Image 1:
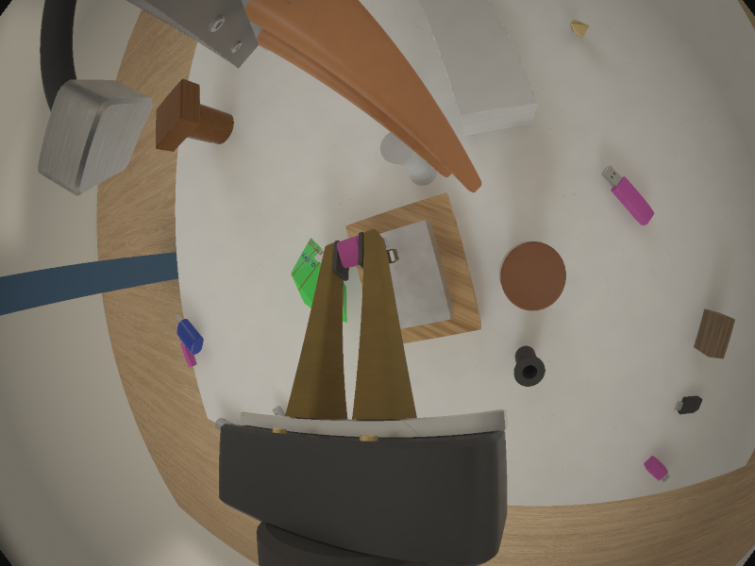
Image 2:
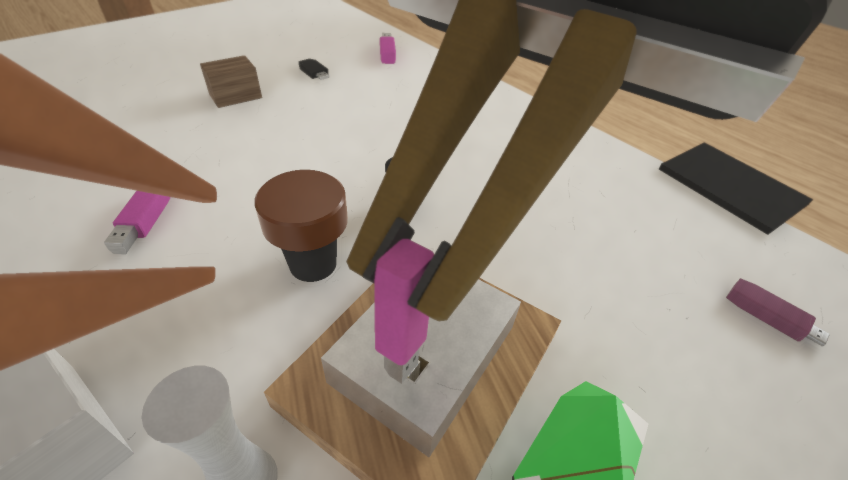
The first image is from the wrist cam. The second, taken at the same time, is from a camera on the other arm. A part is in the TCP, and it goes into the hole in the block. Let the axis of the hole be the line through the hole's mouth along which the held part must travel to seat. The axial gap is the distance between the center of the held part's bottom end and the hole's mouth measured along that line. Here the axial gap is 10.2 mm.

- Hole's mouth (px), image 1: (391, 255)
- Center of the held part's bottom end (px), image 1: (381, 244)
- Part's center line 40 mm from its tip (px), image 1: (352, 251)
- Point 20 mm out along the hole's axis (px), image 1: (379, 258)
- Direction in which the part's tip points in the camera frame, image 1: [0.32, -0.20, 0.92]
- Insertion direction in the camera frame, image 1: [0.36, -0.15, 0.92]
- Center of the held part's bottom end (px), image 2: (399, 367)
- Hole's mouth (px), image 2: (411, 365)
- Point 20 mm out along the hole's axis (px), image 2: (414, 330)
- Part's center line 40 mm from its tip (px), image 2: (405, 271)
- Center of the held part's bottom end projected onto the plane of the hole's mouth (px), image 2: (399, 384)
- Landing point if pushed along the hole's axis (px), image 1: (387, 244)
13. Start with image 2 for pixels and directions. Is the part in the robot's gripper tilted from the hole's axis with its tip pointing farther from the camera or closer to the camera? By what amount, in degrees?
Closer, 4 degrees
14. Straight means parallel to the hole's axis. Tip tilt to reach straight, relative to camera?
4° away from the camera.
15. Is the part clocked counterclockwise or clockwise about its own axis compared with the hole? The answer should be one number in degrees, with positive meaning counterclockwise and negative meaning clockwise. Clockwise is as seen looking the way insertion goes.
0
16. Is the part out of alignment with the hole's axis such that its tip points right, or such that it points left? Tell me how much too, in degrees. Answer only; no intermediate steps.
Left, 1 degree
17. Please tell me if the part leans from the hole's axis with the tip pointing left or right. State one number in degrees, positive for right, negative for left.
-1
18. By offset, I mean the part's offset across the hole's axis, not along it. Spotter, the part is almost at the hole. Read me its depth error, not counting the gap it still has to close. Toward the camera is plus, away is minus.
+6.5 mm
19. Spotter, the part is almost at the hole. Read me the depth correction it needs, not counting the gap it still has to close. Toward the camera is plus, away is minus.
-6.5 mm
